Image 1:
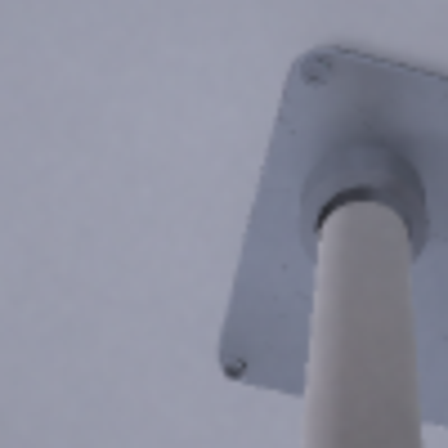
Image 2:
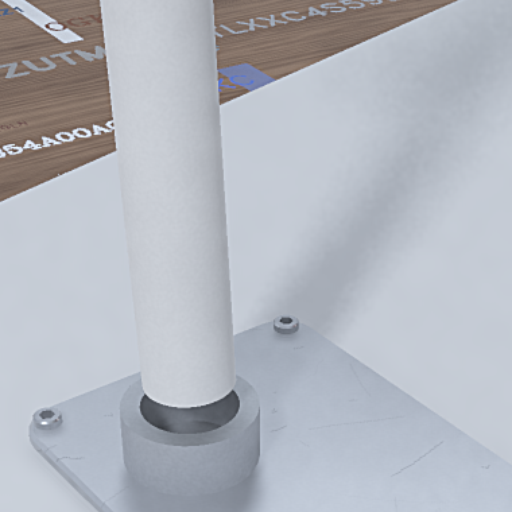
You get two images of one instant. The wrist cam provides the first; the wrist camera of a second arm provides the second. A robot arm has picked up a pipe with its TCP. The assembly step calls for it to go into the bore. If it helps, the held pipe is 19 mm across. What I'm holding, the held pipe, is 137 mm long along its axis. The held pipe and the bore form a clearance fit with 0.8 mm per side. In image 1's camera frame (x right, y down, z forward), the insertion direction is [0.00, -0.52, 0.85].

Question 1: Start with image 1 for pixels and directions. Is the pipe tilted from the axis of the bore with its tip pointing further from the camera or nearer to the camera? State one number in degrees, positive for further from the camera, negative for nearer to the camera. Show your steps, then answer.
If it were straight, the pipe would be seen about 30° from end-on
It's seen about 28° from end-on
Its tail end leans 30 - 28 = 2° nearer to the camera, so its tip points further from the camera
Answer: +2

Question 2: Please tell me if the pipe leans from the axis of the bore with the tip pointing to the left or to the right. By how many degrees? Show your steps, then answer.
Tip at (364, 241)
50 mm back along its center line: (362, 377)
If it were straight, that would be at (365, 386)
The difference has a component of 2.8 px to the left
At about 5.81 px/mm, that's 2.8 / 5.81 = 0.5 mm
Its tail end leans asin(0.5 / 50) = 1° that way, so its tip points to the right
Answer: 1 degree right

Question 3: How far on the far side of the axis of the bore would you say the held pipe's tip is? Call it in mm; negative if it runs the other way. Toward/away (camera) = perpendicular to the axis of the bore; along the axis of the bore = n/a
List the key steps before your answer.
Image 1: tip at (364, 241), bore at (363, 228)
Image 2: tip at (189, 381), bore at (189, 404)
Let g be the gap along the axis, d the offset away from image 1's camera, and s the offset to the right in image 1
s ≈ 0.1 mm
In image 1 it looks 2.8 mm out along the axis: 0.49 g + 0.87 d = 2.8
In image 2 it looks 4.7 mm out along the axis: 0.82 g - 0.38 d + 0.43 s = 4.7
Solving: g = 5.7 mm, d = 0.0 mm
Answer: 0.0
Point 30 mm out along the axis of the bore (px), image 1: (364, 304)
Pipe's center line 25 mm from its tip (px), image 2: (180, 272)
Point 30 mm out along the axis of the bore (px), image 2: (184, 276)
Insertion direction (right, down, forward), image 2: [-0.02, 0.82, 0.58]
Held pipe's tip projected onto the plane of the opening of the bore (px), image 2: (190, 404)
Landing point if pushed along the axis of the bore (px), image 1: (363, 228)

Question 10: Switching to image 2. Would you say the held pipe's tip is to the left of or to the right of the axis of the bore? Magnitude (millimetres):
0.1 mm right

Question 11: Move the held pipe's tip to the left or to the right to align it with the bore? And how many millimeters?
0.1 mm left
